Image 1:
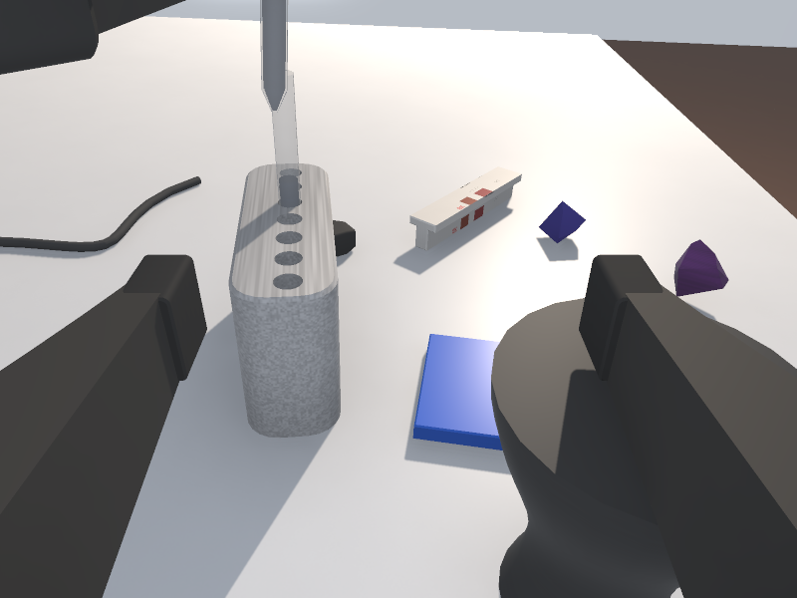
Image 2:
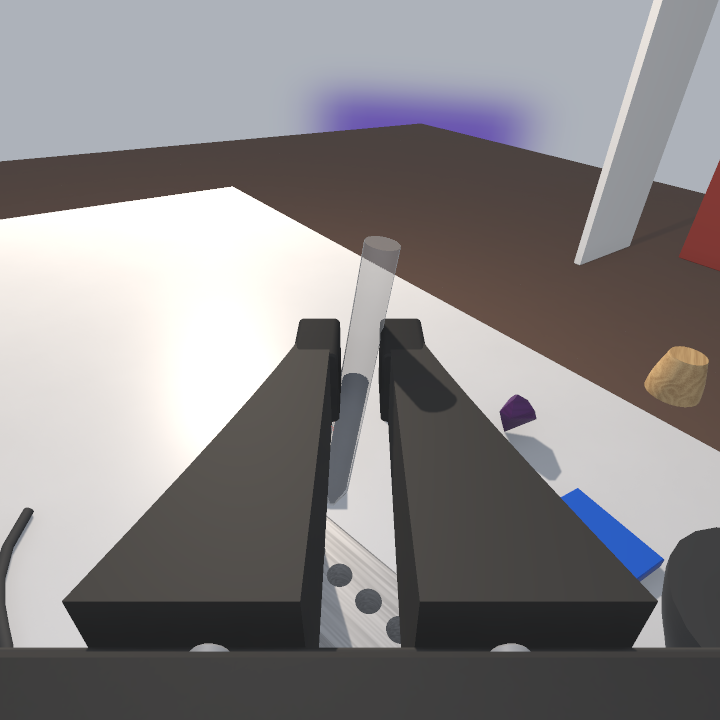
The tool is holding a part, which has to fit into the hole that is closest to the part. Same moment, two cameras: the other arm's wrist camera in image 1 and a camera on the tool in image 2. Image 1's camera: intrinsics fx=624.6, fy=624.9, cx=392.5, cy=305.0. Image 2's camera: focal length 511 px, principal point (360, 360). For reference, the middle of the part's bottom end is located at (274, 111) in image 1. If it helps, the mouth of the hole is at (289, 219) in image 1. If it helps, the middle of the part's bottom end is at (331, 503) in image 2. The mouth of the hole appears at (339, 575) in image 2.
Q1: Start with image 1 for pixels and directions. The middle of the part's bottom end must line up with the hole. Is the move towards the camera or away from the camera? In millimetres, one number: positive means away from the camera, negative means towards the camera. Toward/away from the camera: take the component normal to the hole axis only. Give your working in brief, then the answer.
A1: Image 1: lower end at (274, 111), hole at (289, 219)
Image 2: lower end at (331, 503), hole at (339, 575)
Let g be the gap along the axis, d the offset away from image 1's camera, and s the offset to the right in image 1
s ≈ -2.5 mm
In image 1 it looks 36.4 mm out along the axis: 0.89 g + 0.45 d = 36.4
In image 2 it looks -3.6 mm across the axis (right is positive): -0.77 d + 0.64 s = -3.6
Solving: g = 39.6 mm, d = 2.6 mm
Answer: -2.6

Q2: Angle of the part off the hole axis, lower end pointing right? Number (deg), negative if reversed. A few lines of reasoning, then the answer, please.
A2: Lower end at (274, 111)
30 mm back along its center line: (274, 18)
If it were straight, that would be at (267, 16)
The difference has a component of 6.7 px right
At about 3.25 px/mm, that's 6.7 / 3.25 = 2.1 mm
Its tail end leans asin(2.1 / 30) = 4° that way, so its lower end points left
Answer: -4

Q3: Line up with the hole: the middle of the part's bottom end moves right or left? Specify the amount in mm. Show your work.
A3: Lower end at (274, 111), hole at (289, 219)
Gap along the axis ≈ 39.5 mm
Pushed straight in, it lands at (282, 216)
Its miss has a component of 6.7 px left
Scale that way ≈ 2.69 px/mm
Offset = 6.7 / 2.69 = 2.5 mm
Answer: Right, 2.5 mm

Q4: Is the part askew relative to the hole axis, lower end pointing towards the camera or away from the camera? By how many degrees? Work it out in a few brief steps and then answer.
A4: Lower end at (274, 111)
30 mm back along its center line: (274, 18)
If it were straight, that would be at (267, 16)
The difference has a component of 1.6 px towards the camera
At about 0.64 px/mm, that's 1.6 / 0.64 = 2.5 mm
Its tail end leans asin(2.5 / 30) = 5° that way, so its lower end points away from the camera
Answer: Away, 5°
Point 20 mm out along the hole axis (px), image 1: (285, 168)
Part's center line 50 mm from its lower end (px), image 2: (355, 380)
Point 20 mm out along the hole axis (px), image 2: (341, 540)
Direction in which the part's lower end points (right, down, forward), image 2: [-0.16, 0.82, 0.55]
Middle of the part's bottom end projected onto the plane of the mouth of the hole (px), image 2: (329, 575)

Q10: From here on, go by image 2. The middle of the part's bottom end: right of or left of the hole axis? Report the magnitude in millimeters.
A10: Left, 3.7 mm

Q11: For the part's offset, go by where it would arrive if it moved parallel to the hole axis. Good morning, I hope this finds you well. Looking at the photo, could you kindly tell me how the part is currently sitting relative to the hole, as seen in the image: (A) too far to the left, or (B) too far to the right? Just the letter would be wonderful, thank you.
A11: A

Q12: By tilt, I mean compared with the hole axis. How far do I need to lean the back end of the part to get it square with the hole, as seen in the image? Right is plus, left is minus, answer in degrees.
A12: -6°

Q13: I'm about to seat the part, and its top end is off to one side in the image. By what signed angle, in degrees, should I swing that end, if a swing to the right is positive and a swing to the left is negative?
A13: -6°
